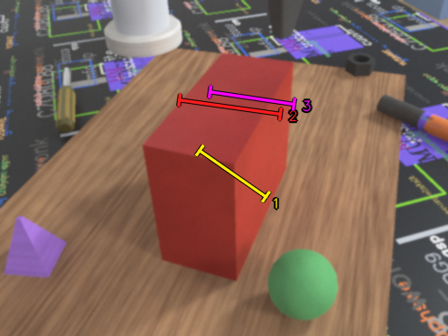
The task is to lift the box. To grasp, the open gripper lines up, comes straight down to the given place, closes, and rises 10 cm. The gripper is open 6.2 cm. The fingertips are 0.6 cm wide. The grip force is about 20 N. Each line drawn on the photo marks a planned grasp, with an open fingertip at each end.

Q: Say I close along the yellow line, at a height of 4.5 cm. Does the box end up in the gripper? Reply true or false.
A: false
